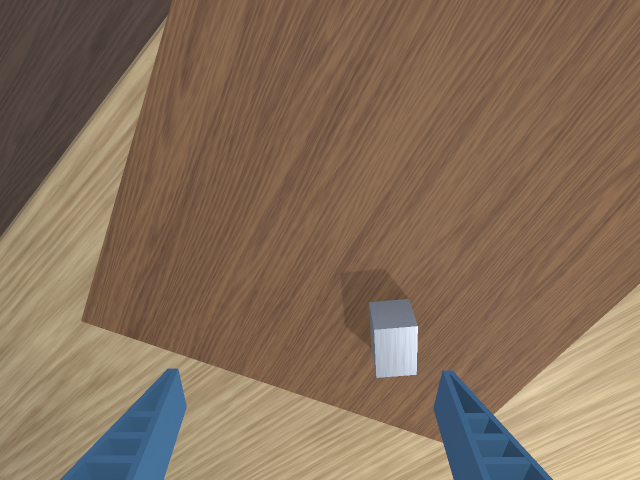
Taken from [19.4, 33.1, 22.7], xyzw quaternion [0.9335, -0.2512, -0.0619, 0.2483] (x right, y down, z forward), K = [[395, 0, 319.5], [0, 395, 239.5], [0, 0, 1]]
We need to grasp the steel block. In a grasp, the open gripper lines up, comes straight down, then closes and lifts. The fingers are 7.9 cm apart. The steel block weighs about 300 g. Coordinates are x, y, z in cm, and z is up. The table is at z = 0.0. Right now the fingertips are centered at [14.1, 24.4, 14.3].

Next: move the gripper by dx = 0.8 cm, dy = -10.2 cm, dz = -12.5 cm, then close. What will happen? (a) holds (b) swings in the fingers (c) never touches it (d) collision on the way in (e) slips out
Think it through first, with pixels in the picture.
Open fingertips: [341, 322] and [454, 323]
Their height above the table: 1.8 cm
Way in: clear.
The fingers overlap it by 1.1 cm from their tips.
Width at the pads: 2.9 cm
Once gripped, the pads press on it head-on.
Weight: about 300 g
Center of mass: [392, 338], 1.8 cm horizontally from the middle of where it's gripped
The pads can hold that.
Answer: a

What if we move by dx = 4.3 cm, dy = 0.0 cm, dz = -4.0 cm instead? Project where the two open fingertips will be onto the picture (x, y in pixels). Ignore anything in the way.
[305, 259] and [517, 261]

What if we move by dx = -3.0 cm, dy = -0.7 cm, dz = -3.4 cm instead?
[161, 356] and [354, 357]

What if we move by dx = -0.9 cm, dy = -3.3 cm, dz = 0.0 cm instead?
[223, 453] and [447, 454]

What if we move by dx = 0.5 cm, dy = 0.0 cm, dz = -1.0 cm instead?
[202, 358] and [442, 360]

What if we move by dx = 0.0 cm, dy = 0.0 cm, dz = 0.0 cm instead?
[183, 388] and [438, 390]

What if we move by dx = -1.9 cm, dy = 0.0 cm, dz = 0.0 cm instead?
[135, 409] and [381, 410]

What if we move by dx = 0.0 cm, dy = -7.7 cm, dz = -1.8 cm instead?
[311, 458] and [492, 458]

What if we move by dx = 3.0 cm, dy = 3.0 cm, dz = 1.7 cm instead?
[179, 322] and [535, 325]
